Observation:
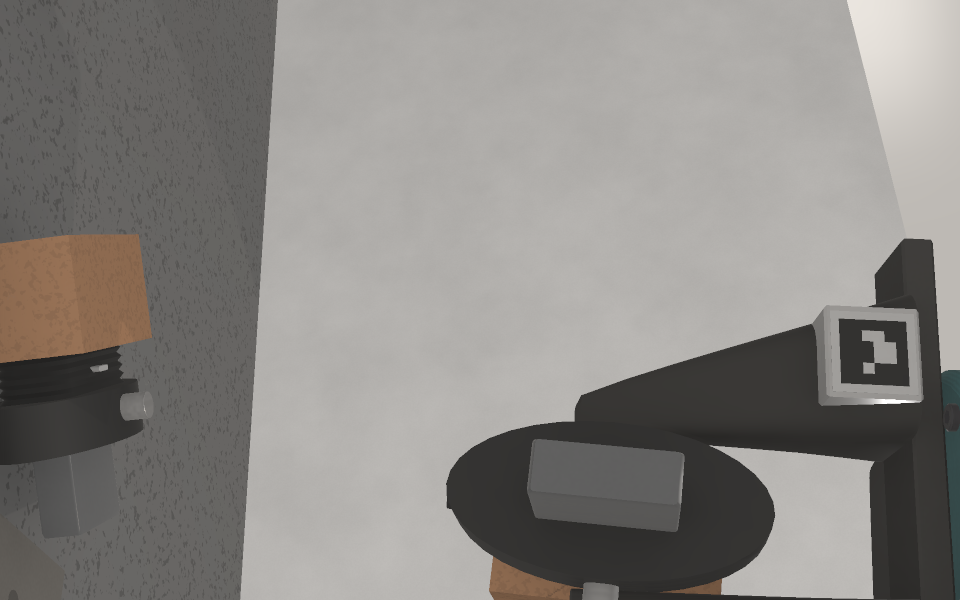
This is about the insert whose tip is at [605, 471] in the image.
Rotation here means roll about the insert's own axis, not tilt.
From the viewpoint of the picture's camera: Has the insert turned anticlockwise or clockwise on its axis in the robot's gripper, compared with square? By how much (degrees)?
4° clockwise
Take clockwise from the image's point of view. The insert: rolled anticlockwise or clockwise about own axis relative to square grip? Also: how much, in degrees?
4° clockwise
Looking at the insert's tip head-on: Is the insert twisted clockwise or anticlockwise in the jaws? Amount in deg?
4° clockwise
